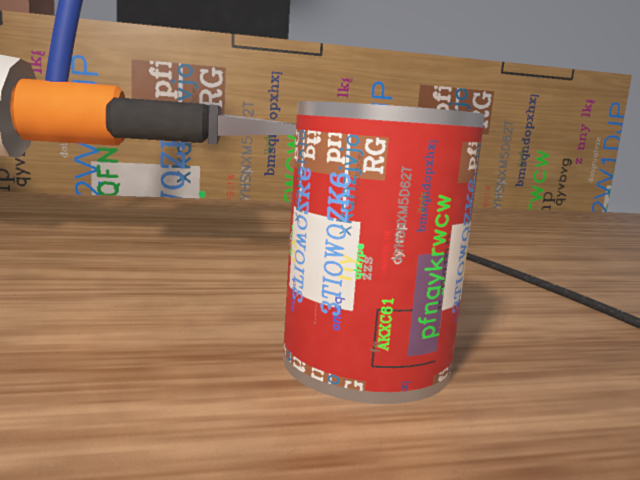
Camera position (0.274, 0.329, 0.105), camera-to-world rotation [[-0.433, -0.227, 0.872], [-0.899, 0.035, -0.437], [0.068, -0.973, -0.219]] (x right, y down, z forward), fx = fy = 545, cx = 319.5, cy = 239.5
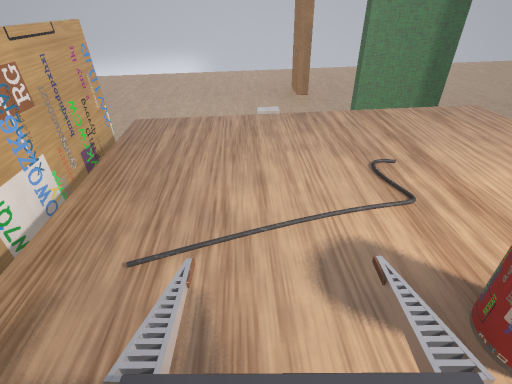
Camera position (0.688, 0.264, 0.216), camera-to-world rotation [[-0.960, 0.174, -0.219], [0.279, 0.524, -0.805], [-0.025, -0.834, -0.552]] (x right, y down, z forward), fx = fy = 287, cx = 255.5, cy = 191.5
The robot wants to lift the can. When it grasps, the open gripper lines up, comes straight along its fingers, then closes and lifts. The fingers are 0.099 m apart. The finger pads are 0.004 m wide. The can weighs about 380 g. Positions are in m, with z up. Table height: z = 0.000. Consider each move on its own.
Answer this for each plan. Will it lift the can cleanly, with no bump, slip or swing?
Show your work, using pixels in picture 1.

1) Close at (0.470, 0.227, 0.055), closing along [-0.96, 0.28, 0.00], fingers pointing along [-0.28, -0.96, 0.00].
Open fingertips: (310, 217) and (353, 274)
Their height above the table: 0.055 m
Way in: clear.
The fingers overlap it by 0.016 m from their tips.
They meet a corner or a slope.
That's too steep for friction to hold.
Answer: No.

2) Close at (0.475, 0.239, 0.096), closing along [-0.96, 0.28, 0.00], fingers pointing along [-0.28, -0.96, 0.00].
Open fingertips: (289, 133) and (323, 146)
Their height above the table: 0.096 m
Way in: clear.
The fingers overlap it by 0.003 m from their tips.
They meet a corner or a slope.
That's too steep for friction to hold.
Answer: No.
